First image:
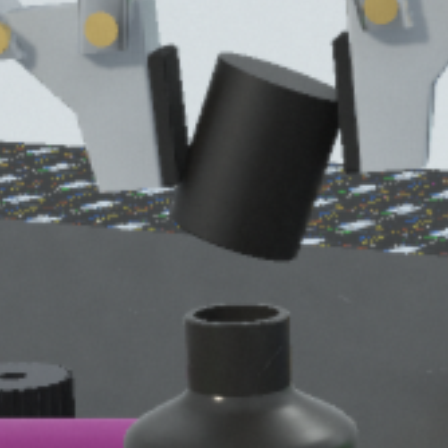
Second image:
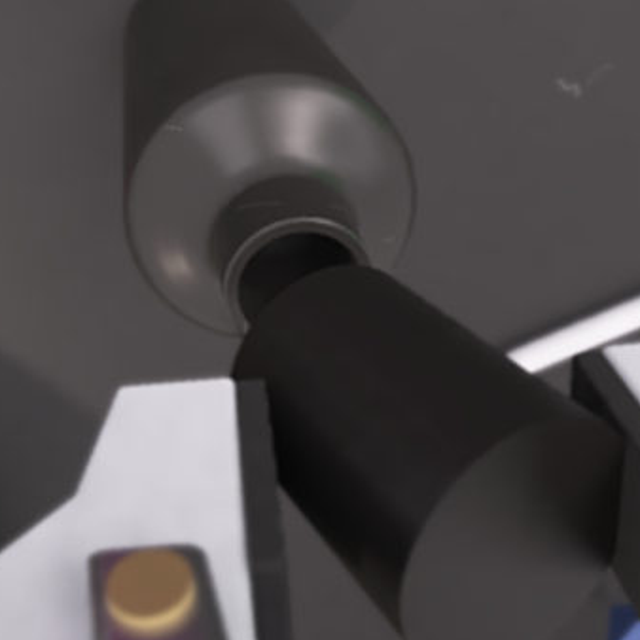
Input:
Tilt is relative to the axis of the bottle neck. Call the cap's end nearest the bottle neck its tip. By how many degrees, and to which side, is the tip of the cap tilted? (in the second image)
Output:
19° to the left
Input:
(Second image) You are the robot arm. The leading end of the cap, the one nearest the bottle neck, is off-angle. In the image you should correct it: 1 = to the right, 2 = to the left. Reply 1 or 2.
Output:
1
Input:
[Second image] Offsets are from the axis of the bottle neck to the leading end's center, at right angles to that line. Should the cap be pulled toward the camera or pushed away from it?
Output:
pulled
